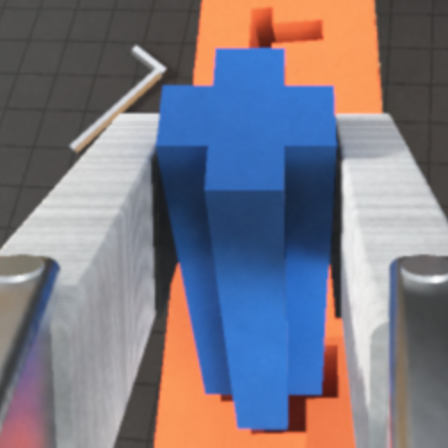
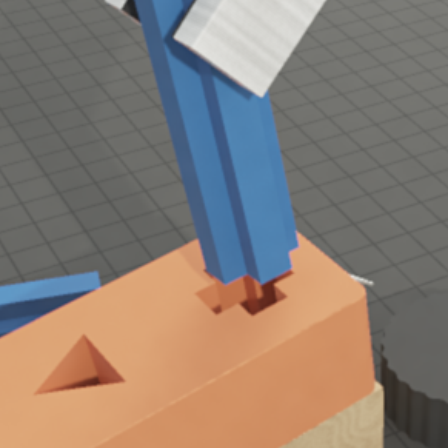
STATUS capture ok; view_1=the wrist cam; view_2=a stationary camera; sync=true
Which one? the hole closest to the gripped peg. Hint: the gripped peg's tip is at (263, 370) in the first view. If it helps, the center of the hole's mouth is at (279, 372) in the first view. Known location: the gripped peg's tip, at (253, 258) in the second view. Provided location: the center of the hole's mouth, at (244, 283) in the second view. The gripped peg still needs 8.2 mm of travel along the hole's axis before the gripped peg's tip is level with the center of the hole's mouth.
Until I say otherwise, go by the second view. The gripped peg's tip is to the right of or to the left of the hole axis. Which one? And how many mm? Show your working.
Tip at (253, 258), hole at (244, 283)
Gap along the axis ≈ 8.2 mm
Pushed straight in, it lands at (257, 282)
Its miss has a component of 12.7 px to the right
Scale that way ≈ 3.8 px/mm
Offset = 12.7 / 3.8 = 3.3 mm
Answer: 3.3 mm right
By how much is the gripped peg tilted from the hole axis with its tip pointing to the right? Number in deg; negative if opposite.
+2
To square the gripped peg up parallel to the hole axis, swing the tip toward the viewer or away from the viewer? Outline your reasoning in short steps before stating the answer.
If it were straight, the gripped peg would be seen about 51° from end-on
It's seen about 58° from end-on
Its tail end leans 58 - 51 = 7° away from the viewer, so its tip points toward the viewer
Answer: Away
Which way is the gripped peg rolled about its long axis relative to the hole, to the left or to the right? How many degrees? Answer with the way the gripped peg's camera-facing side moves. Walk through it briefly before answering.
Across its tip, its midline runs from (215, 278) to (289, 240)
Matched to the hole, that would run from (215, 277) to (289, 240)
So it's rolled about 0°
Answer: 0°
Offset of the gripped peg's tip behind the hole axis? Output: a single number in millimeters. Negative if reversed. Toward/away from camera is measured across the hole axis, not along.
-0.7
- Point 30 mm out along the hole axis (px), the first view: (258, 308)
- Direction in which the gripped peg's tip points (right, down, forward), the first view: [0.00, 0.66, 0.75]
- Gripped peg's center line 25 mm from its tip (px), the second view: (233, 175)
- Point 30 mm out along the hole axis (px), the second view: (226, 191)
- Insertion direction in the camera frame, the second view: [0.08, 0.71, 0.69]
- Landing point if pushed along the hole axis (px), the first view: (269, 386)
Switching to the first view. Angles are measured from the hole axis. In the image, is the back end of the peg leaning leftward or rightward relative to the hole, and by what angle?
Rightward, 6°
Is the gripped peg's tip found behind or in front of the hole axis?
In front
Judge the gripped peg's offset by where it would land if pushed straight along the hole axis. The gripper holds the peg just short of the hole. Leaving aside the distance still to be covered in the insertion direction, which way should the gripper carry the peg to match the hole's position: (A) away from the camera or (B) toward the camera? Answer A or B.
A
